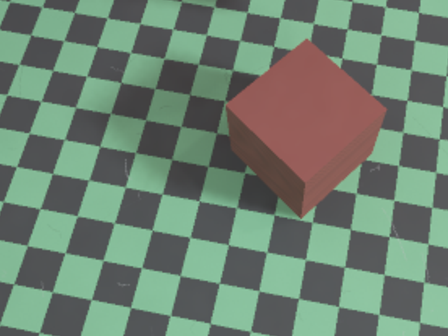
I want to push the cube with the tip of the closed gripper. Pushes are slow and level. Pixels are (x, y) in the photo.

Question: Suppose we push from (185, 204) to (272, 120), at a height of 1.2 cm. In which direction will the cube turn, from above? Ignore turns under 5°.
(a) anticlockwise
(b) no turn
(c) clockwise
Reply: c
